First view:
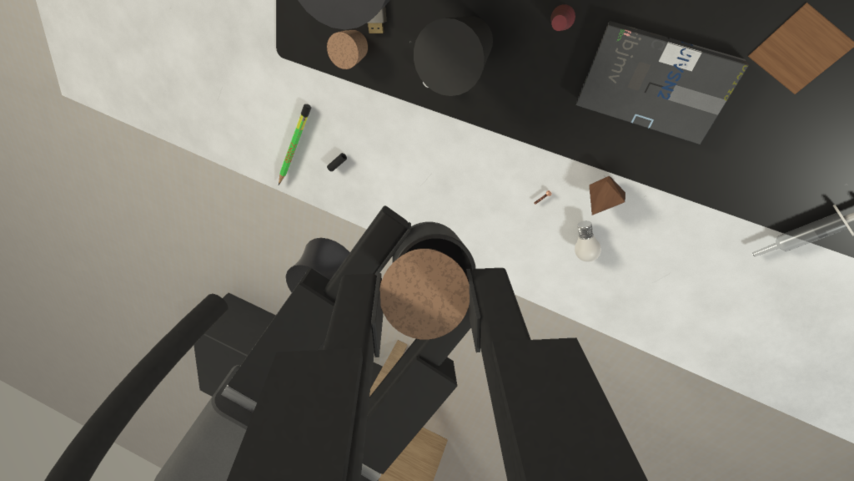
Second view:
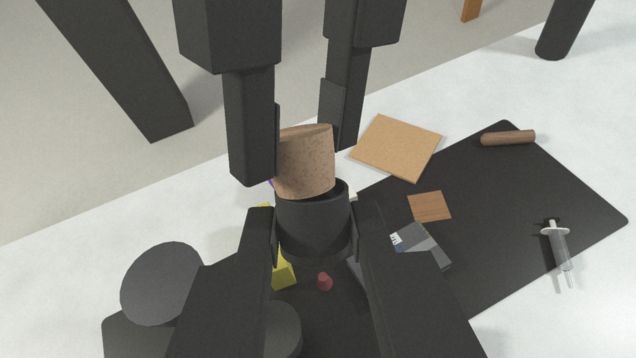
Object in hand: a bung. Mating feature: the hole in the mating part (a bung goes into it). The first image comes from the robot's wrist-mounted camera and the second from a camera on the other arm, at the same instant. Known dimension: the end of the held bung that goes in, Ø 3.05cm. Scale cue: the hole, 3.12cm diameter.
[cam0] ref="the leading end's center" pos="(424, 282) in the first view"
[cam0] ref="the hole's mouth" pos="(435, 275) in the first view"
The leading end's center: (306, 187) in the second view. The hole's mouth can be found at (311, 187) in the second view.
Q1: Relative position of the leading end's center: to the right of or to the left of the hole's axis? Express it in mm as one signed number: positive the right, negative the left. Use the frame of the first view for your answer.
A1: -5.2
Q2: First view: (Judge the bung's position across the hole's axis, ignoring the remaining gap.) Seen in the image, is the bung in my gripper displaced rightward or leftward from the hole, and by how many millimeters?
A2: Leftward, 5.2 mm
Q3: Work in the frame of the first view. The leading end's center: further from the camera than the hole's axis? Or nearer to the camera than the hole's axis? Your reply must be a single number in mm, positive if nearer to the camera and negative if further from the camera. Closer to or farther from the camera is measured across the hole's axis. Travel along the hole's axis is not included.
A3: -0.9
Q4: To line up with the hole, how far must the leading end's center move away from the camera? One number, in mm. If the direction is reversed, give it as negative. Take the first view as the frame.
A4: -0.9
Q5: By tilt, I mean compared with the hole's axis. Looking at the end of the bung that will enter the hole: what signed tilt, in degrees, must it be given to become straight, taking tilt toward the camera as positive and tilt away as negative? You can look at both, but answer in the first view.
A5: 7°
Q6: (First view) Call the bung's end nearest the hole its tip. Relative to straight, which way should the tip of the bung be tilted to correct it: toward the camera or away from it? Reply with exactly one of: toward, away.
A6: toward
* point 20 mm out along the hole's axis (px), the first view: (440, 289)
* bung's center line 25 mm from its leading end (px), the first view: (424, 294)
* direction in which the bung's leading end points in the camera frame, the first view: [-0.01, -0.08, 1.00]
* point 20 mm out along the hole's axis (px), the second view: (308, 146)
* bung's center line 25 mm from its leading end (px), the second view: (295, 133)
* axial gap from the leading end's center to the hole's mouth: 2.1 mm
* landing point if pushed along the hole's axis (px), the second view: (306, 191)
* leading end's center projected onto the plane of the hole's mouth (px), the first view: (423, 281)
